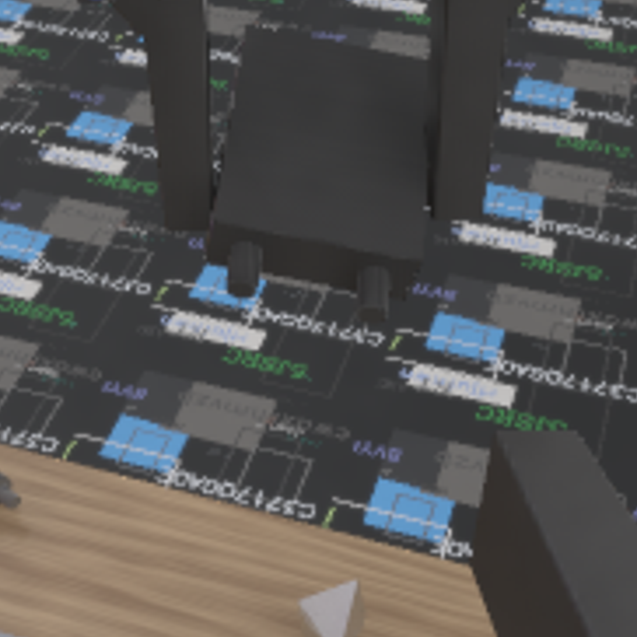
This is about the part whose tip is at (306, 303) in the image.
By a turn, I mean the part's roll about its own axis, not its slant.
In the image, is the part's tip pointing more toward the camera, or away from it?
toward

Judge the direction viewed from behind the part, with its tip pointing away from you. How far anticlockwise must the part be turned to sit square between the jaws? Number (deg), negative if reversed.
-11
